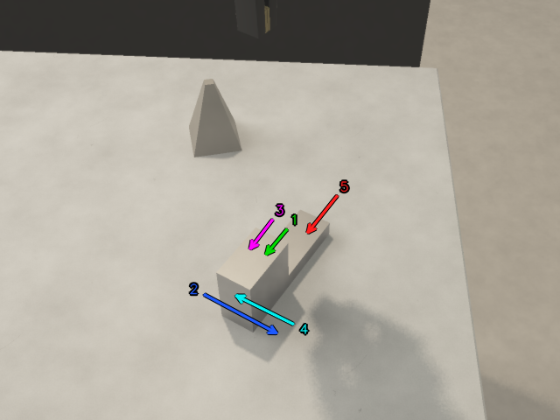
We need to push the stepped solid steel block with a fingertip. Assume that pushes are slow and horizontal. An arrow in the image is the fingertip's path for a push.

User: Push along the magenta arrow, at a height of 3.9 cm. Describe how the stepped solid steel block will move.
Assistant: It slides, and turns counterclockwise by about 10° (seen from above).
